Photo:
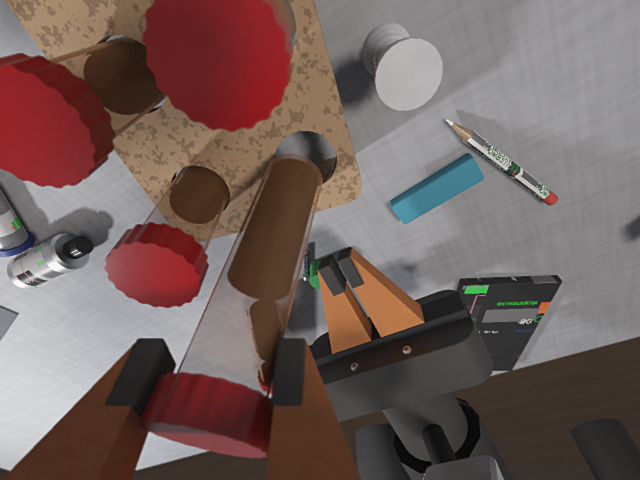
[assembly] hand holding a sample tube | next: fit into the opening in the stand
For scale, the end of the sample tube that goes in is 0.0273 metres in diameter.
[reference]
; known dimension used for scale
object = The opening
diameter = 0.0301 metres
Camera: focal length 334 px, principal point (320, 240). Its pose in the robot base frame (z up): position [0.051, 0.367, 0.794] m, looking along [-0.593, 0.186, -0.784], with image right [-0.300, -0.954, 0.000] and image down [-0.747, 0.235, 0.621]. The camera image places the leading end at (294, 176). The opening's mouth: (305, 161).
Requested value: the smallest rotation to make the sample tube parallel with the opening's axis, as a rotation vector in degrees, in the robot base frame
[12, 7, 0]
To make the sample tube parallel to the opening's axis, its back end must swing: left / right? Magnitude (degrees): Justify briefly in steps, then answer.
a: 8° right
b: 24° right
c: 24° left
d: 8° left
Leading end at (294, 176)
50 mm back along its center line: (267, 257)
If it were straight, that would be at (286, 241)
The difference has a component of 18.7 px left
At about 2.69 px/mm, that's 18.7 / 2.69 = 7.0 mm
Its back end leans asin(7.0 / 50) = 8° that way, so its leading end points right
=> a
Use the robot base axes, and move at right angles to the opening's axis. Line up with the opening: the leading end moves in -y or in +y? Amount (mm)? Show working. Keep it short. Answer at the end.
Move right ≈ 4.5 mm, along [-0.42, -0.91, 0.00]
Move away from the camera ≈ -5.9 mm, along [-0.91, 0.42, 0.00]
y: 4.5 × -0.91 + -5.9 × 0.42 = -6.6 mm
=> -y, 6.6 mm
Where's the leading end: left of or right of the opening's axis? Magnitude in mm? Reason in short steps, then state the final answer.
Leading end at (294, 176), opening at (305, 161)
Gap along the axis ≈ 5.7 mm
Pushed straight in, it lands at (295, 171)
Its miss has a component of 9.3 px left
Scale that way ≈ 2.05 px/mm
Offset = 9.3 / 2.05 = 4.5 mm
=> left, 4.5 mm
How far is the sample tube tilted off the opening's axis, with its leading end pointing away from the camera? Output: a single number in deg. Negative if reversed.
-12
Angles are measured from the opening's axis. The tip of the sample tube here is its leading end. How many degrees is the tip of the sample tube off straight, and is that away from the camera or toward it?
12°, toward the camera
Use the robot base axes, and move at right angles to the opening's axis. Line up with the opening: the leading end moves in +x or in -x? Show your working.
Move right ≈ 4.5 mm, along [-0.42, -0.91, 0.00]
Move away from the camera ≈ -5.9 mm, along [-0.91, 0.42, 0.00]
x: 4.5 × -0.42 + -5.9 × -0.91 = 3.5 mm
=> +x
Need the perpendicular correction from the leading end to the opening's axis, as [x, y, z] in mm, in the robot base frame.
[3.5, -6.6, 0.0]
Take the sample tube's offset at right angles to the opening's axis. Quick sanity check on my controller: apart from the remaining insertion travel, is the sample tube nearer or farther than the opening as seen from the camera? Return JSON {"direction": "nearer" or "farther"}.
{"direction": "farther"}
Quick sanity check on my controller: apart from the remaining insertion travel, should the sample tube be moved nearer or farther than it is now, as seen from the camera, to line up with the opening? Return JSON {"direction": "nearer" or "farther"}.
{"direction": "nearer"}
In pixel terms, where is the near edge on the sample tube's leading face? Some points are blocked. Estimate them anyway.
(295, 155)
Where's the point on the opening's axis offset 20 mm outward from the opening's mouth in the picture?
(304, 181)
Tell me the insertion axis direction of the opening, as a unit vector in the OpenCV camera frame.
[0.00, -0.62, 0.78]
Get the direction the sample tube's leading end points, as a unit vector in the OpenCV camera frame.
[0.16, -0.74, 0.65]
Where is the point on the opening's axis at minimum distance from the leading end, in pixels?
(305, 166)
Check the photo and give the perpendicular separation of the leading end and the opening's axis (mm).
7.4 mm
